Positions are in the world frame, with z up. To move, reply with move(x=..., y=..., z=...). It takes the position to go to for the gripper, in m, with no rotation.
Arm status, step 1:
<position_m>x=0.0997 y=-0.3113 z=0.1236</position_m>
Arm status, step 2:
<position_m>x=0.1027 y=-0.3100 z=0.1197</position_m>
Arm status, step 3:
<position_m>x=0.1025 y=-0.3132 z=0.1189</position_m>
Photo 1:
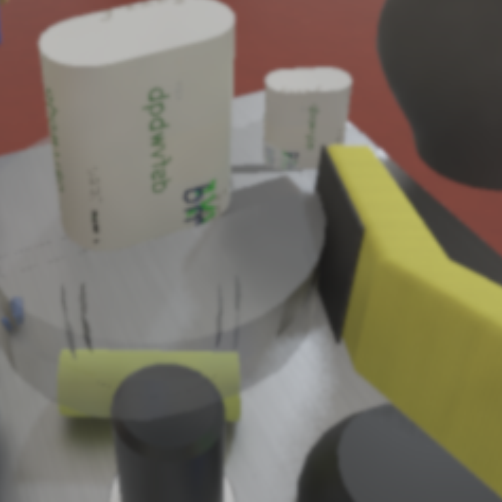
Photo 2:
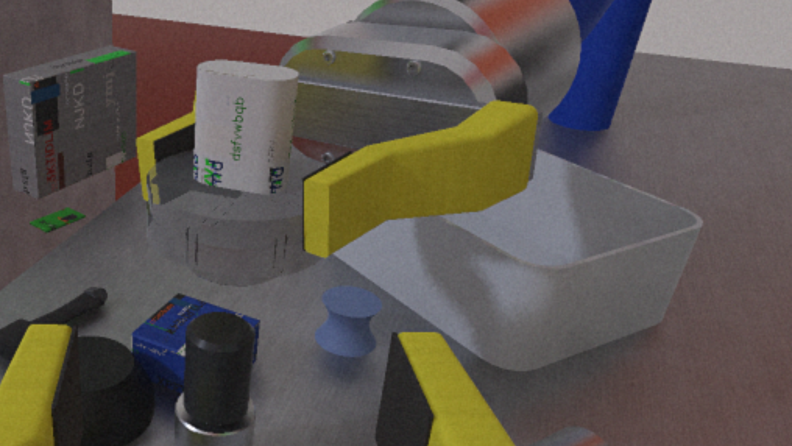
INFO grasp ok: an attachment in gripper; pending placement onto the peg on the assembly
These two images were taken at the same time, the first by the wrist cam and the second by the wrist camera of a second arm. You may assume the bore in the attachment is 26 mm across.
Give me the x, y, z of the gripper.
x=0.1025 y=-0.3132 z=0.1189
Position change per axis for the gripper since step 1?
x=0.0028 y=-0.0019 z=-0.0047
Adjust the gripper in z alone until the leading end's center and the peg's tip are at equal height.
move(x=0.1025, y=-0.3132, z=0.0926)
